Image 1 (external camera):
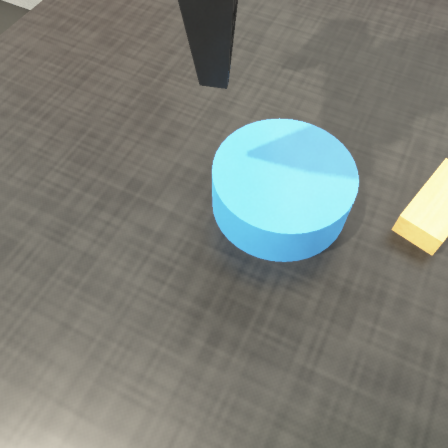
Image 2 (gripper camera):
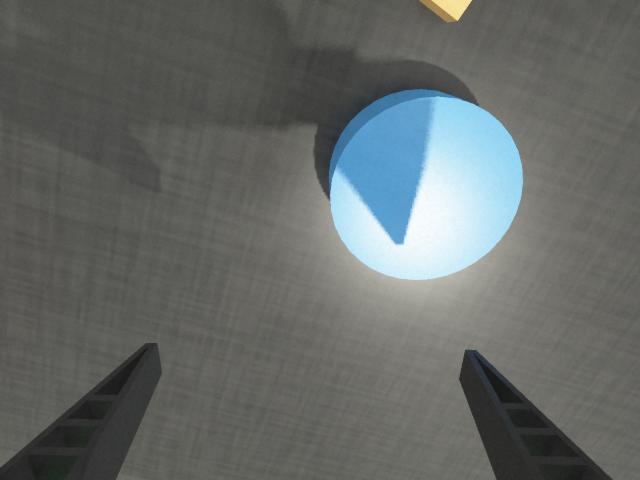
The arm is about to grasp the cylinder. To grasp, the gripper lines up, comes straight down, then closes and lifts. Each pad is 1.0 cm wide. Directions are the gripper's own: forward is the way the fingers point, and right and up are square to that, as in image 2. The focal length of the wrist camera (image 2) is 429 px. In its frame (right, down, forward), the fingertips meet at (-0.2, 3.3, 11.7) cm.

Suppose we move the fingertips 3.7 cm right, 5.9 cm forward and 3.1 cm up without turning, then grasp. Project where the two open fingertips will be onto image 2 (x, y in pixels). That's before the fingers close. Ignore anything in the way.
(305, 185) and (528, 191)

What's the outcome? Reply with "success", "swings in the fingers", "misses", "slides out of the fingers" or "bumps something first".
success

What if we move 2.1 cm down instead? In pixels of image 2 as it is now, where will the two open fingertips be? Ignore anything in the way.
(169, 415) and (450, 421)

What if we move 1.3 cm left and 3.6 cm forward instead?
(155, 288) and (392, 293)

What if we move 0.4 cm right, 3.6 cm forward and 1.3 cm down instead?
(208, 319) and (435, 324)

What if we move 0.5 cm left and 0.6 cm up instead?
(138, 338) and (447, 345)

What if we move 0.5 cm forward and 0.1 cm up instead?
(165, 342) and (457, 349)

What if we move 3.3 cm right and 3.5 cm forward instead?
(291, 292) and (527, 298)
